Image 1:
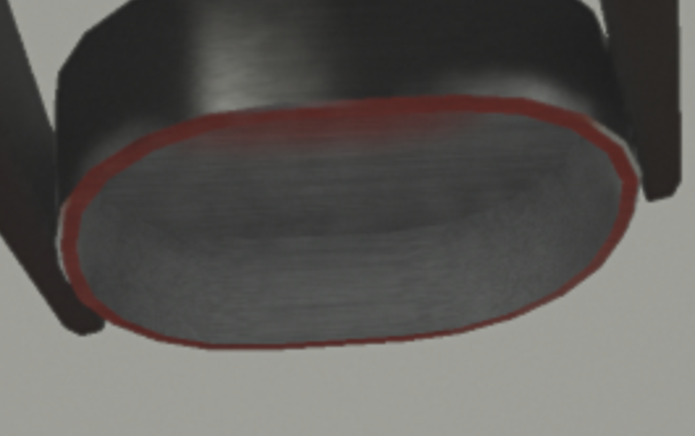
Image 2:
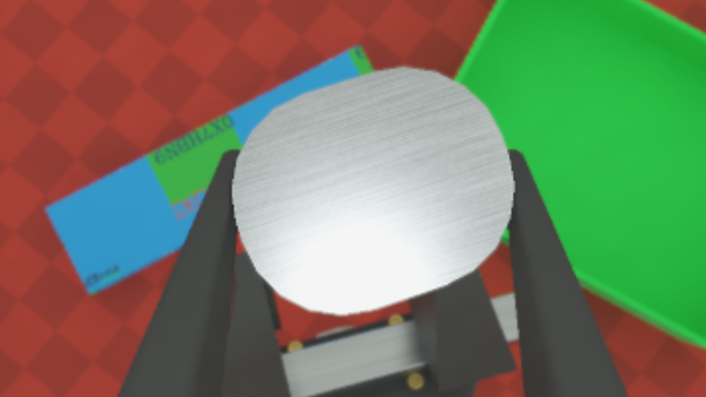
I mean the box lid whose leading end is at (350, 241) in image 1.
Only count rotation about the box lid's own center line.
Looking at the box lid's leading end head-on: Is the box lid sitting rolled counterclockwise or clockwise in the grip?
clockwise
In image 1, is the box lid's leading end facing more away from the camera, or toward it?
toward
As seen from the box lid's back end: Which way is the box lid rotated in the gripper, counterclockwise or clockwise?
counterclockwise
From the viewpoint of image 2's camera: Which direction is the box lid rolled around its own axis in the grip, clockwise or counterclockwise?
counterclockwise
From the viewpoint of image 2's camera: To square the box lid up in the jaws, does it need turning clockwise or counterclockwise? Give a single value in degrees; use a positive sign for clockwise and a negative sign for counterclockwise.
+18
